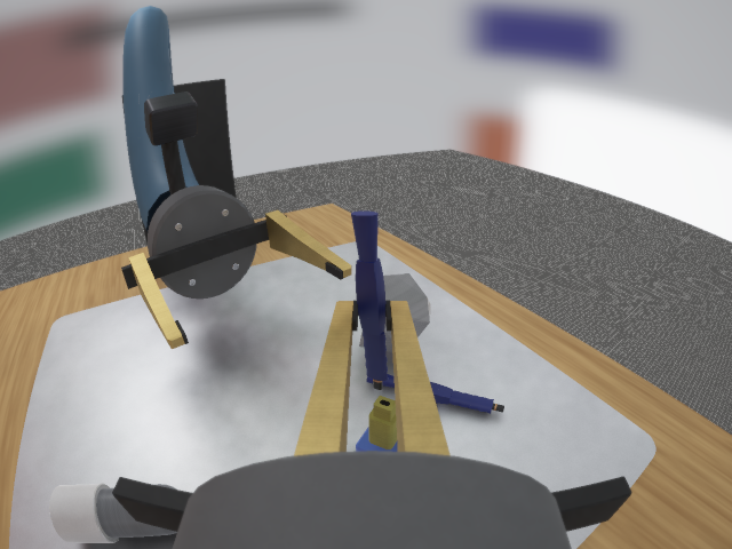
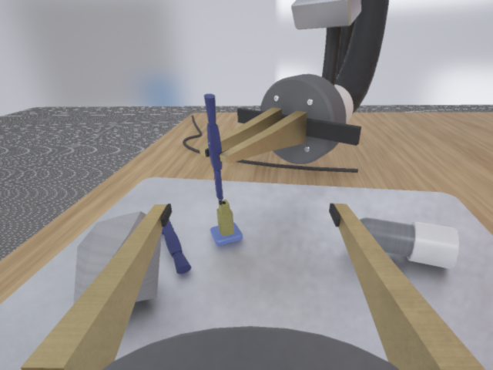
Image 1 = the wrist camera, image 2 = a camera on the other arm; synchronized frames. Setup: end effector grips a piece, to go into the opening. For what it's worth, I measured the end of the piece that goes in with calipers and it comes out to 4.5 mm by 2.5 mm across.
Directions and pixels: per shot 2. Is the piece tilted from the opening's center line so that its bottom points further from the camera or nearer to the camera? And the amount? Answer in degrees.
6° further
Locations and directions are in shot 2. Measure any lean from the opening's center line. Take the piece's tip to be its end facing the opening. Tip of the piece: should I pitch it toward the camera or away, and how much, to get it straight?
Toward, 6°
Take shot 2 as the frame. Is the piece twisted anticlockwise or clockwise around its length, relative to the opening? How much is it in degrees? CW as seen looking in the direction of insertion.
Hard to tell from this view: probably between 23° clockwise and 9° anticlockwise. I'd look again from closer, or from another side.
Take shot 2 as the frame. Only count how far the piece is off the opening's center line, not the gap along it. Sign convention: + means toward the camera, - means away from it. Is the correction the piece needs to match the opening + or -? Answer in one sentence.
The correction is -.
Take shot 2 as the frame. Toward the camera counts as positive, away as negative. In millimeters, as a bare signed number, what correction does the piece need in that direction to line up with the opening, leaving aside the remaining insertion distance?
-7
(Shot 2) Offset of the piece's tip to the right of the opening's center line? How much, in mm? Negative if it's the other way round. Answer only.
-3
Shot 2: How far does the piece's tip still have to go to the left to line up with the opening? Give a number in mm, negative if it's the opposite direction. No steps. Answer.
-3
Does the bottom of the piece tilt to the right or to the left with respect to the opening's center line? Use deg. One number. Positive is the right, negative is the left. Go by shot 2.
1
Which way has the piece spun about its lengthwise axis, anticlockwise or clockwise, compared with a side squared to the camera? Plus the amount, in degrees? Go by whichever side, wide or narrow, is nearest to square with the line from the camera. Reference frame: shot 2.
Hard to tell from this view: probably between 17° clockwise and 60° anticlockwise. A closer look or another angle would help.
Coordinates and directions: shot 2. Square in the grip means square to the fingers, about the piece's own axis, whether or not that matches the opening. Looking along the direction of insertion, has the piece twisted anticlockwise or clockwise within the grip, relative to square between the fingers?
clockwise
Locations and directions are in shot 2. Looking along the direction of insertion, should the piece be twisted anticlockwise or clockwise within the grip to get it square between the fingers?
anticlockwise
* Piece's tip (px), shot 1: [378, 387]
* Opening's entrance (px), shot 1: [384, 402]
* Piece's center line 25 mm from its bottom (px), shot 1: [374, 342]
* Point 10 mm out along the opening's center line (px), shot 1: [385, 387]
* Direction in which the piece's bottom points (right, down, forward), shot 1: [0.07, 0.91, 0.40]
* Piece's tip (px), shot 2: [220, 203]
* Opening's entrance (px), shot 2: [223, 202]
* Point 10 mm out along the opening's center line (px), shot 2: [222, 191]
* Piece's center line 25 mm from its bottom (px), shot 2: [217, 174]
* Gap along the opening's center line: 3 mm
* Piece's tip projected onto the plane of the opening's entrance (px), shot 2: [220, 207]
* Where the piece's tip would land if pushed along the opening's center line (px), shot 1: [378, 393]
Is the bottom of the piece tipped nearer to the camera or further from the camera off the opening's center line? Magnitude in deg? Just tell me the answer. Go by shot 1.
4° nearer
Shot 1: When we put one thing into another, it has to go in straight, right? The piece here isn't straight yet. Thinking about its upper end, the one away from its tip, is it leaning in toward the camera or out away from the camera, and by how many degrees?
Out away from the camera, 4 degrees.
